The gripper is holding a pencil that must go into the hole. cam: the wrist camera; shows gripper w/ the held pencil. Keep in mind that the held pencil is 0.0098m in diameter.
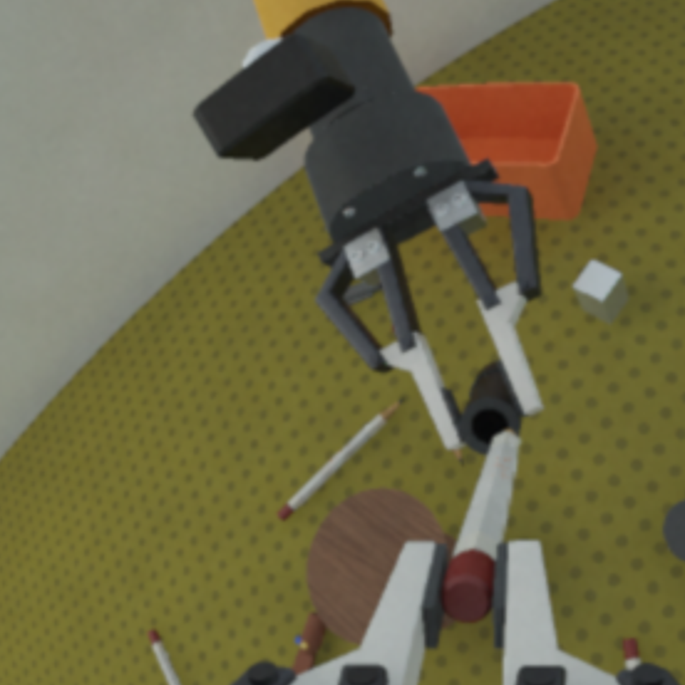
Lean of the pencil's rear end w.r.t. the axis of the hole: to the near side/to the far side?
Near side
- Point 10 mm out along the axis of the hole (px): (487, 435)
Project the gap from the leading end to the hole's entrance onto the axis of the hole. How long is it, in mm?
Can't tell exactly from this far: roughly 4 to 32 mm. A closer look would help.
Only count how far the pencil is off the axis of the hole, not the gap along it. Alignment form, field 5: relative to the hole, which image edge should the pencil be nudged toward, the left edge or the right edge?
Left edge
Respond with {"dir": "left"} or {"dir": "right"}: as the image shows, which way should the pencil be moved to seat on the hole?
{"dir": "left"}
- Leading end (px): (510, 429)
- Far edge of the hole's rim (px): (485, 443)
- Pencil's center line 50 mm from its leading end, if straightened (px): (498, 480)
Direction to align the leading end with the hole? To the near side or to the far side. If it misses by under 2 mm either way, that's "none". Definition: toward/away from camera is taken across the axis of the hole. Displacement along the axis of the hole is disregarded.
Far side
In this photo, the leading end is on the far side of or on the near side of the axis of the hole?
Near side
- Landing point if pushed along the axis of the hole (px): (512, 423)
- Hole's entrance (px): (489, 427)
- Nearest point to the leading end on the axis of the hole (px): (487, 433)
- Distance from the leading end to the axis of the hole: 8.7 mm
